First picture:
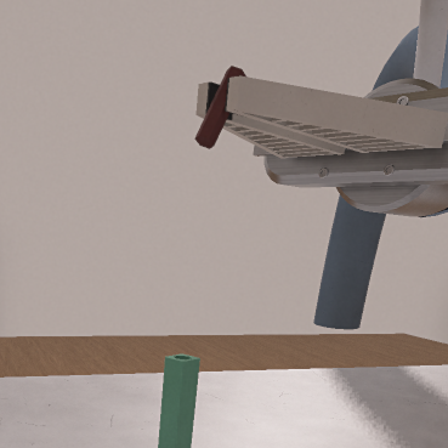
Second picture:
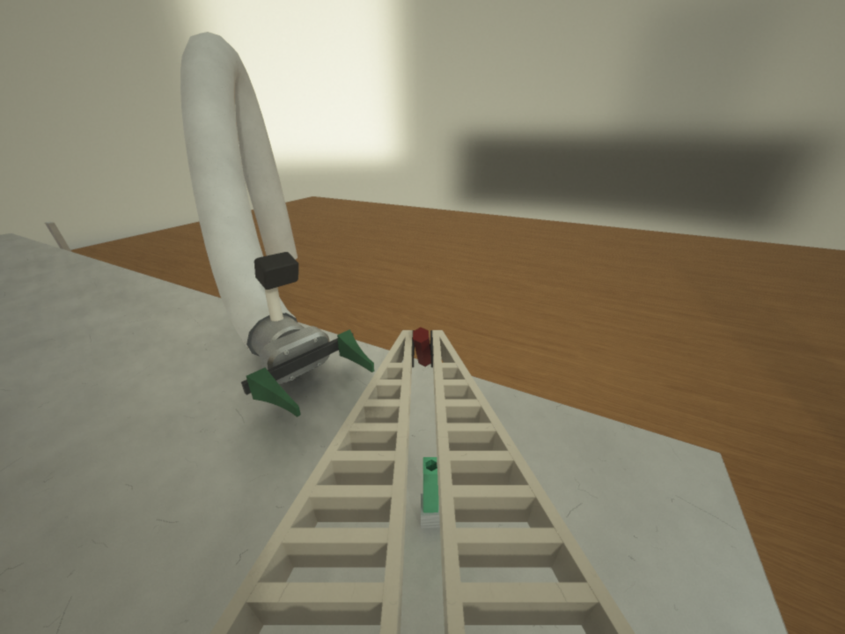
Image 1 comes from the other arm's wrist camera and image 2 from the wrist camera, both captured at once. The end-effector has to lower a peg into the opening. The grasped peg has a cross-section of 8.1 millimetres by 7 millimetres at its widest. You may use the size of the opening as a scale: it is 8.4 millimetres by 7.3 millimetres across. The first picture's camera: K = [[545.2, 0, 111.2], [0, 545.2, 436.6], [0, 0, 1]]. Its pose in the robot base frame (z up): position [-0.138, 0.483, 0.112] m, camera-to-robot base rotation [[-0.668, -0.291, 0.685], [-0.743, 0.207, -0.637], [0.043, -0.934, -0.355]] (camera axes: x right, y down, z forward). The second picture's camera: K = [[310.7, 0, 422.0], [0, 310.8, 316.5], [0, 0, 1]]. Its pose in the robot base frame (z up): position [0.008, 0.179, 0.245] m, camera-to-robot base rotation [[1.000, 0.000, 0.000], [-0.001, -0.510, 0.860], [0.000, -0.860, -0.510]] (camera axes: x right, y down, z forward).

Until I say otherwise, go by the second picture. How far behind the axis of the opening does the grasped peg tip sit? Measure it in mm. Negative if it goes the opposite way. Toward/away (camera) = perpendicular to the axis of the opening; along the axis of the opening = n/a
3.8
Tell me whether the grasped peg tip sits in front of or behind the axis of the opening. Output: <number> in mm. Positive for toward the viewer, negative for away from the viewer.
-3.8
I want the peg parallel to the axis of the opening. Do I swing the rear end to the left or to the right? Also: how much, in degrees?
Right, 3.9°
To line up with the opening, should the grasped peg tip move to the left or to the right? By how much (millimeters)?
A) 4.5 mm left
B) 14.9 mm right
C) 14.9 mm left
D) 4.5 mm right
D
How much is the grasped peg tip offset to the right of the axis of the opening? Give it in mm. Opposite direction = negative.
-4.5
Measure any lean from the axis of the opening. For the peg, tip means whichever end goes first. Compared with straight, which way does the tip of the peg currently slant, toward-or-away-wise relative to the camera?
Away from the camera
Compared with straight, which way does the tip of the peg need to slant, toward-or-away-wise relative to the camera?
Toward the camera
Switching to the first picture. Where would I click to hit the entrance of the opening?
[182, 357]
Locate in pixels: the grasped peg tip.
[204, 142]
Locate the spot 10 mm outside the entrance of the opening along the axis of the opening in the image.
[184, 334]
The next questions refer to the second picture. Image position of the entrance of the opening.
[431, 465]
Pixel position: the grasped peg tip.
[425, 359]
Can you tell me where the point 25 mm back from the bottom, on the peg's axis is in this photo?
[421, 336]
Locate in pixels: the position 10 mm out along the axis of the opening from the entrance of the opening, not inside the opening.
[431, 455]
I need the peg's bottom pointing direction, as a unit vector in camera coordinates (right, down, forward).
[0.08, 0.53, 0.84]
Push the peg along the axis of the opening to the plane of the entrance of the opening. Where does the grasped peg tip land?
[424, 459]
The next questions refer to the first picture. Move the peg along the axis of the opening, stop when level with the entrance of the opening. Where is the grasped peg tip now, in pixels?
[184, 360]
